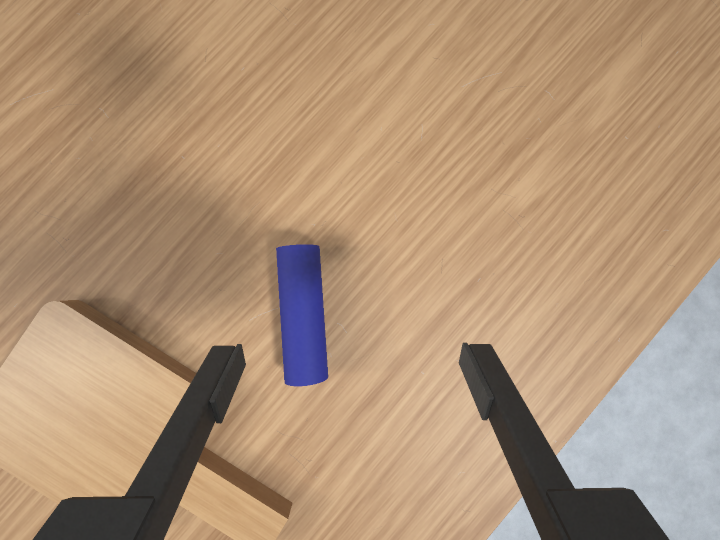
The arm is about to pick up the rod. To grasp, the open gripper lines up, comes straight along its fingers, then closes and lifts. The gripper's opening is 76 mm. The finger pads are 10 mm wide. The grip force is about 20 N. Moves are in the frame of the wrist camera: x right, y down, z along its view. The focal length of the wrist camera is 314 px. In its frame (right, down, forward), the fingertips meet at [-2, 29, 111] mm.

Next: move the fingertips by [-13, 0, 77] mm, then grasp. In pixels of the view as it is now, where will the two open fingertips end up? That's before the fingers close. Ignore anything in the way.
[270, 319] and [398, 318]

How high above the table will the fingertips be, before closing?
17 mm

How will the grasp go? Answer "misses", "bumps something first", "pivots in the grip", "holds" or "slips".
holds

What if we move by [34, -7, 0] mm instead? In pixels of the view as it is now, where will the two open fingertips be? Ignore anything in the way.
[342, 335] and [556, 334]

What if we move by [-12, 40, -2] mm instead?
[208, 471] and [427, 468]

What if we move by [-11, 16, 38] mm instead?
[250, 367] and [412, 366]

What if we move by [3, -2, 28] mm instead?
[273, 332] and [445, 331]

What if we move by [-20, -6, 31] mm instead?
[225, 321] and [394, 320]

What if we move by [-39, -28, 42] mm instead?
[195, 271] and [353, 271]

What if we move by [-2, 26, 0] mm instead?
[239, 429] and [455, 426]

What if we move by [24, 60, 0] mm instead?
[312, 525] and [527, 521]
